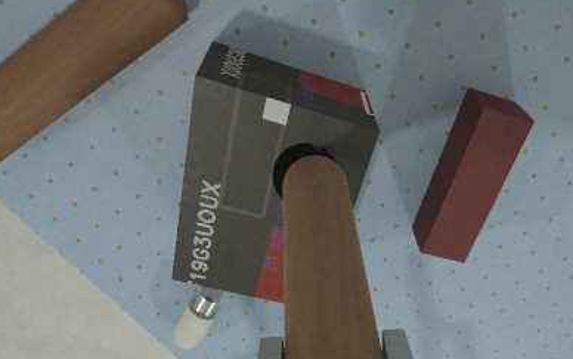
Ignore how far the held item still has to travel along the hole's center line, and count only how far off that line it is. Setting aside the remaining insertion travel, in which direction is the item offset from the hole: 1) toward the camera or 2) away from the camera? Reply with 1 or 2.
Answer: 2

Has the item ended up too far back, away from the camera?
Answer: Yes

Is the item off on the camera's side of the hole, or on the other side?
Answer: the other side

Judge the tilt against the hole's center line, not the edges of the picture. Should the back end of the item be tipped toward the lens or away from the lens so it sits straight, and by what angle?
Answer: Toward the lens, 2°

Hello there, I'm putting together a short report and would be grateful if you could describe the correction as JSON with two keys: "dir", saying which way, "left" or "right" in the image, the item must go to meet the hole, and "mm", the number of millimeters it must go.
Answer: {"dir": "left", "mm": 3.6}
